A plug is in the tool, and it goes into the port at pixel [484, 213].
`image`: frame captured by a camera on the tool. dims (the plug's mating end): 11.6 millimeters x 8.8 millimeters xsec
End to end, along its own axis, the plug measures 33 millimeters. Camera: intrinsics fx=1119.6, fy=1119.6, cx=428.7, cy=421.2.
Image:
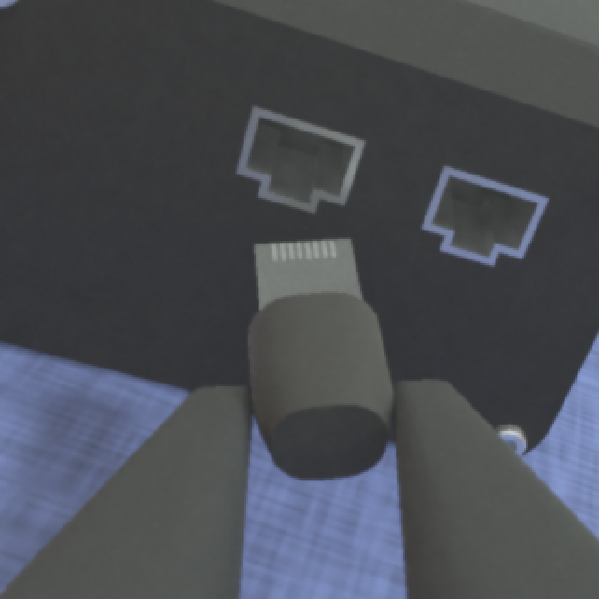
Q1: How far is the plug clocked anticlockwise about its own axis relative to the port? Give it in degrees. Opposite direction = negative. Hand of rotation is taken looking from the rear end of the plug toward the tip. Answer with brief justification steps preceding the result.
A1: Across its tip, its midline runs from [256, 266] to [350, 260]
Matched to the port, that would run from [257, 254] to [348, 272]
So it's rolled about 18° anticlockwise
Final answer: 18
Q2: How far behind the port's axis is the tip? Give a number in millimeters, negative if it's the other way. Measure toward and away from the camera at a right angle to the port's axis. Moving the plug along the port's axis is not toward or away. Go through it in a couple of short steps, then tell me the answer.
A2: Tip at [303, 263], port at [484, 213]
Gap along the axis ≈ 8.8 mm
Pushed straight in, it lands at [308, 230]
Its miss has a component of 19.0 px away from the viewer
Scale that way ≈ 7.02 px/mm
Offset = 19.0 / 7.02 = 2.7 mm
Final answer: 2.7
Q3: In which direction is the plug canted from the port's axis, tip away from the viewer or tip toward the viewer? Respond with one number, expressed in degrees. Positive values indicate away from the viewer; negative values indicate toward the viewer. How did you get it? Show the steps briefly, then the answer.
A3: Tip at [303, 263]
30 mm back along its center line: [326, 421]
If it were straight, that would be at [283, 405]
The difference has a component of 18.3 px away from the viewer
At about 7.86 px/mm, that's 18.3 / 7.86 = 2.3 mm
Its rear end leans asin(2.3 / 30) = 4° that way, so its tip points toward the viewer
Final answer: -4
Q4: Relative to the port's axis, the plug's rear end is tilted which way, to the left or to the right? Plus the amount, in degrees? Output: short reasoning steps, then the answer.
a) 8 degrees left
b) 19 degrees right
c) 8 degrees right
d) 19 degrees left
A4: Tip at [303, 263]
30 mm back along its center line: [326, 421]
If it were straight, that would be at [283, 405]
The difference has a component of 41.2 px to the right
At about 9.75 px/mm, that's 41.2 / 9.75 = 4.2 mm
Its rear end leans asin(4.2 / 30) = 8° that way, so its tip points to the left
Final answer: c
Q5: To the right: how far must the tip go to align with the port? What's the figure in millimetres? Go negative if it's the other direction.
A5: 22.8
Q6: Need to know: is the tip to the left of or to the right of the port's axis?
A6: left
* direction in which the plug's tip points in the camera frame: [-0.16, -0.65, 0.74]
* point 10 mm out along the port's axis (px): [489, 250]
